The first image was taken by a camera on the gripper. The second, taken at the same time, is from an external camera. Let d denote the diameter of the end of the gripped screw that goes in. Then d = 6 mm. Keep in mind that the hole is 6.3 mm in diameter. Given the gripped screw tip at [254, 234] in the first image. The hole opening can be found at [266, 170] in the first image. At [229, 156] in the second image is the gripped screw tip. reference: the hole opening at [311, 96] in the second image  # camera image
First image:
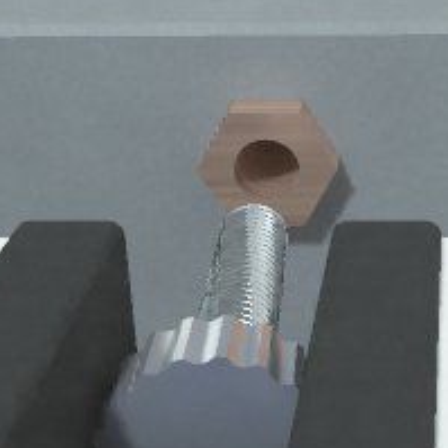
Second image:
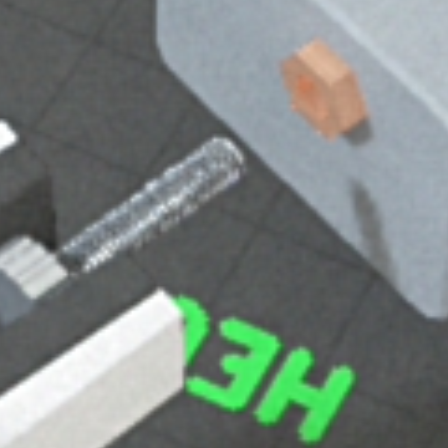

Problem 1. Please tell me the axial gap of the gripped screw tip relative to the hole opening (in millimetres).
14
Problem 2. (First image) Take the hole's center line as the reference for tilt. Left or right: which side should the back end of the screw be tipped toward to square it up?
Left
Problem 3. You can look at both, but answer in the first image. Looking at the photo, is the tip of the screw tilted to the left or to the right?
To the left.
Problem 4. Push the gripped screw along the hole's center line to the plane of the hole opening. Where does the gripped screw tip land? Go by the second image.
[314, 99]
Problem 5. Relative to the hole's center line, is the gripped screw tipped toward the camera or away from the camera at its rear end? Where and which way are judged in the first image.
toward
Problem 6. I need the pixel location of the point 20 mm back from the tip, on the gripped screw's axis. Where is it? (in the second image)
[109, 242]
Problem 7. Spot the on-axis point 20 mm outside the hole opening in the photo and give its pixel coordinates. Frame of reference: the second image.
[188, 177]
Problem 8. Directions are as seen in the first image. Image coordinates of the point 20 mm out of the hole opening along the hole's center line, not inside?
[237, 265]
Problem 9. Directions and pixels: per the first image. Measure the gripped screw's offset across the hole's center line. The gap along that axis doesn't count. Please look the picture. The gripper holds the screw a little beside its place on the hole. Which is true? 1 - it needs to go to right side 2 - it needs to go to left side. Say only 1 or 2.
2
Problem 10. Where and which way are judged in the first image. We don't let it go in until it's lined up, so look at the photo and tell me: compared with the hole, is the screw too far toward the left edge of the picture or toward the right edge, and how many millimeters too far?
Toward the right edge, 1 mm
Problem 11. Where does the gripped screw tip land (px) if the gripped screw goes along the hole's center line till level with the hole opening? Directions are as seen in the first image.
[273, 171]
